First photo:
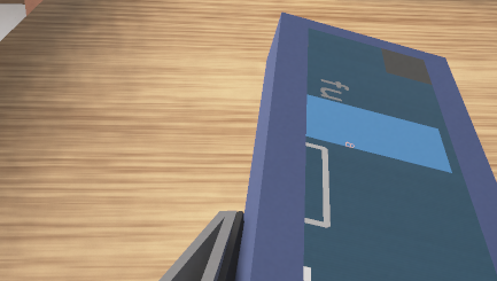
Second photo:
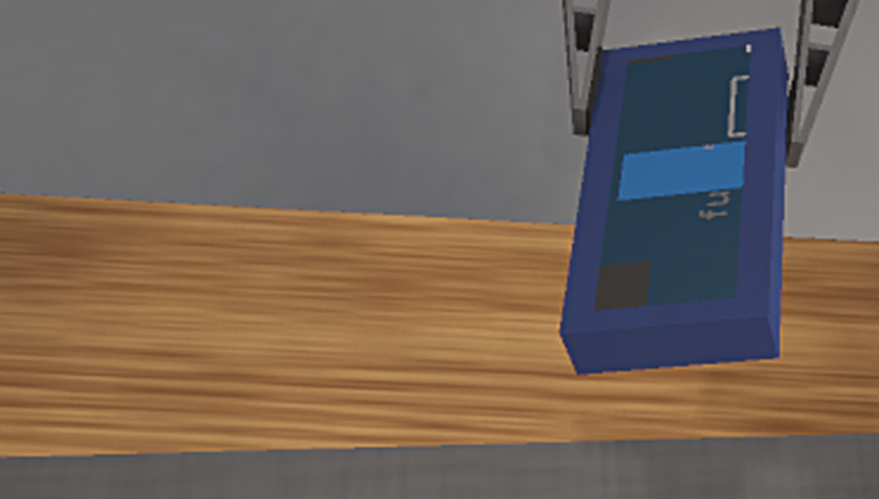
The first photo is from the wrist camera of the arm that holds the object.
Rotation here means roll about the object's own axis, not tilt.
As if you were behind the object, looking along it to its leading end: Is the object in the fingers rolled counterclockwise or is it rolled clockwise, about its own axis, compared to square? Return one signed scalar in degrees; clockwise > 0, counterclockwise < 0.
18

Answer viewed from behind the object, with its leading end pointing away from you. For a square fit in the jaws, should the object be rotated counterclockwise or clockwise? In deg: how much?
Counterclockwise, 18°

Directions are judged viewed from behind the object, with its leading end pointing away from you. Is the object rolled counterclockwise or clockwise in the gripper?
Clockwise
